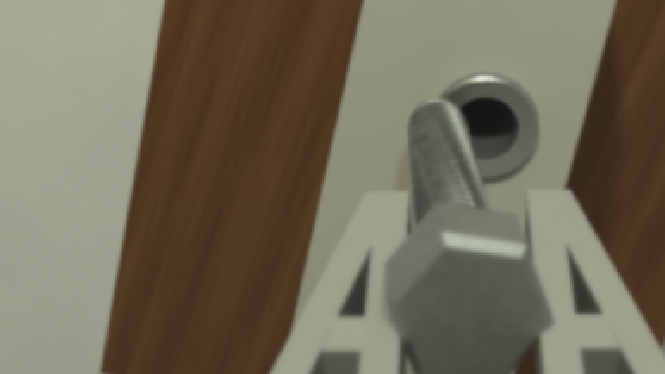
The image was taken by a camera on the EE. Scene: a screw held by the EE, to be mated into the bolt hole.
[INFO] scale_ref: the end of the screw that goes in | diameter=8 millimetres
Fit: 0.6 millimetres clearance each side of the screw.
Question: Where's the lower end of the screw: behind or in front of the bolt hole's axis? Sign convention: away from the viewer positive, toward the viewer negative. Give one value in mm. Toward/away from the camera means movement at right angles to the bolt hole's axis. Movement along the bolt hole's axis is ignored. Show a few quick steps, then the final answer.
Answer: Tip at (436, 126), bolt hole at (485, 128)
Gap along the axis ≈ 4.6 mm
Pushed straight in, it lands at (437, 112)
Its miss has a component of 16.1 px toward the viewer
Scale that way ≈ 6.73 px/mm
Offset = 16.1 / 6.73 = 2.4 mm
So: -2.4

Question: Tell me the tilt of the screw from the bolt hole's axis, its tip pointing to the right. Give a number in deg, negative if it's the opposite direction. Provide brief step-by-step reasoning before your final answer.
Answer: Tip at (436, 126)
30 mm back along its center line: (453, 217)
If it were straight, that would be at (429, 250)
The difference has a component of 24.0 px to the right
At about 9.69 px/mm, that's 24.0 / 9.69 = 2.5 mm
Its tail end leans asin(2.5 / 30) = 5° that way, so its tip points to the left
So: -5

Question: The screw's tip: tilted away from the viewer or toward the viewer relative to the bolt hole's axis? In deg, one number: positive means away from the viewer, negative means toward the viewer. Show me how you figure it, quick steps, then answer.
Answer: Tip at (436, 126)
30 mm back along its center line: (453, 217)
If it were straight, that would be at (429, 250)
The difference has a component of 32.1 px toward the viewer
At about 8.82 px/mm, that's 32.1 / 8.82 = 3.6 mm
Its tail end leans asin(3.6 / 30) = 7° that way, so its tip points away from the viewer
So: +7

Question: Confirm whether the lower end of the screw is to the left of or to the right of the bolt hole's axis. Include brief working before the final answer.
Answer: Tip at (436, 126), bolt hole at (485, 128)
Gap along the axis ≈ 4.6 mm
Pushed straight in, it lands at (437, 112)
Its miss has a component of 47.8 px to the left
Scale that way ≈ 7.21 px/mm
Offset = 47.8 / 7.21 = 6.6 mm
So: Left

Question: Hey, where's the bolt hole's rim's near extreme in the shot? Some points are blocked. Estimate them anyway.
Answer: (485, 97)

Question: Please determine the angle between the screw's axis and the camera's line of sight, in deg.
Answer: 18
